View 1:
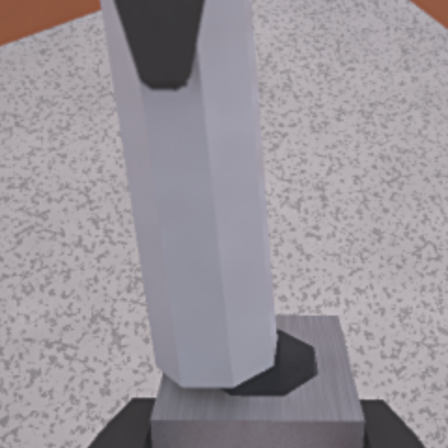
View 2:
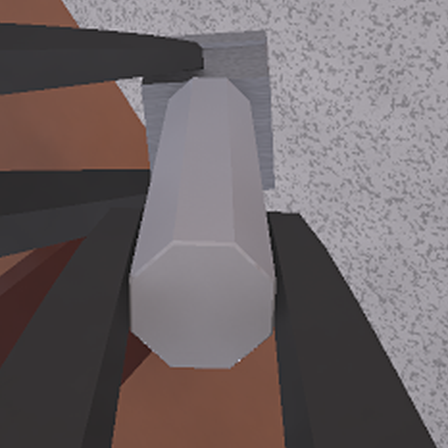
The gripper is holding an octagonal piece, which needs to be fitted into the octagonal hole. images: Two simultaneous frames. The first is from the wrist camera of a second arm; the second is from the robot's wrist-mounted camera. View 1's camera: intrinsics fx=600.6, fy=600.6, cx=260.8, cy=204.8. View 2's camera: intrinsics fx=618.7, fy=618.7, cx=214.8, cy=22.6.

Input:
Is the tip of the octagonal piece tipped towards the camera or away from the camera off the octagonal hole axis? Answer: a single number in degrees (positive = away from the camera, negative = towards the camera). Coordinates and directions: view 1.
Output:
0
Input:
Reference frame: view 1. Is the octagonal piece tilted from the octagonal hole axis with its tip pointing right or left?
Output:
Right
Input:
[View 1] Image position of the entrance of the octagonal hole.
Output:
(258, 359)
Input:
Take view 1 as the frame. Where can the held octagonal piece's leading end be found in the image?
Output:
(218, 354)
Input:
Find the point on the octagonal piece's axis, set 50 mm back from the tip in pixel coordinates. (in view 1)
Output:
(190, 108)
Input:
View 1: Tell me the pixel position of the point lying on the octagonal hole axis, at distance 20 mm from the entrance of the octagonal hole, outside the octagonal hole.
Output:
(258, 270)
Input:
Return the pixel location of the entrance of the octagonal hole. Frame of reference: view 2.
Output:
(209, 138)
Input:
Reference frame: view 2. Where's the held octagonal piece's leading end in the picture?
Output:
(209, 115)
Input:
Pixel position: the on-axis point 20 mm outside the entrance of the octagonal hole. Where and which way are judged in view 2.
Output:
(209, 175)
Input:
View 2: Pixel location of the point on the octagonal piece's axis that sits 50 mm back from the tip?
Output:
(205, 203)
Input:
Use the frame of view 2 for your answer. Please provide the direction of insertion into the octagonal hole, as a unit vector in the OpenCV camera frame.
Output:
[0.00, -0.31, 0.95]
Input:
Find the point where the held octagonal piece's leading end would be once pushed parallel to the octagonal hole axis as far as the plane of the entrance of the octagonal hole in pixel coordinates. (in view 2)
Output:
(209, 113)
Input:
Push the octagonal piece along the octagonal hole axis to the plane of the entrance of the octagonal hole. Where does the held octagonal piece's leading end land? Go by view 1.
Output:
(218, 358)
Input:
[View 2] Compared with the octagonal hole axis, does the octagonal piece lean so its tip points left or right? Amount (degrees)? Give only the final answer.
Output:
0°
